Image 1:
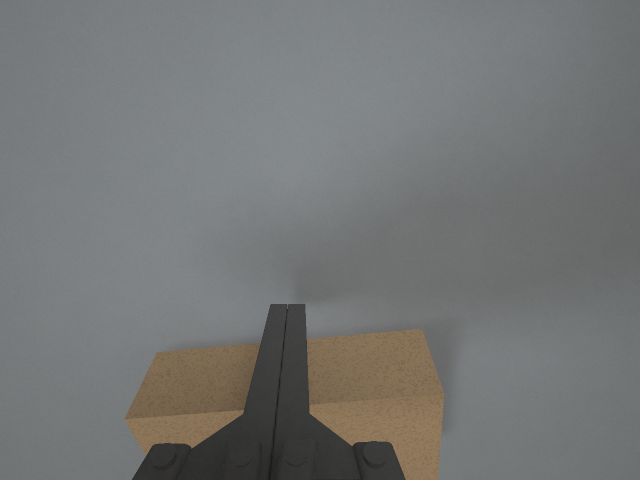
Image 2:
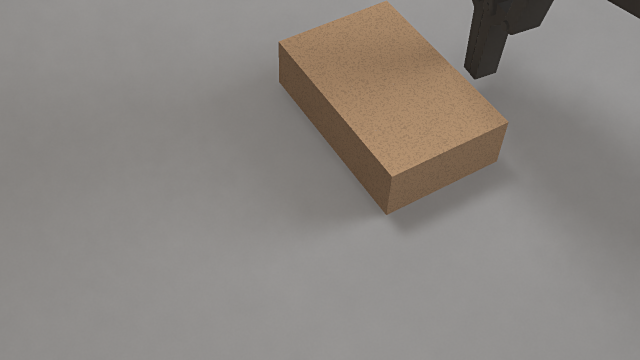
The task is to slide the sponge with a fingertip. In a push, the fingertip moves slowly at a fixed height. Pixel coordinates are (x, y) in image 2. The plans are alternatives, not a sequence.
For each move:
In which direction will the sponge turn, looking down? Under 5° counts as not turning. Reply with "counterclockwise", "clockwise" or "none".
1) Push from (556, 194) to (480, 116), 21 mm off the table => counterclockwise
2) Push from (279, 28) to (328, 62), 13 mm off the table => none
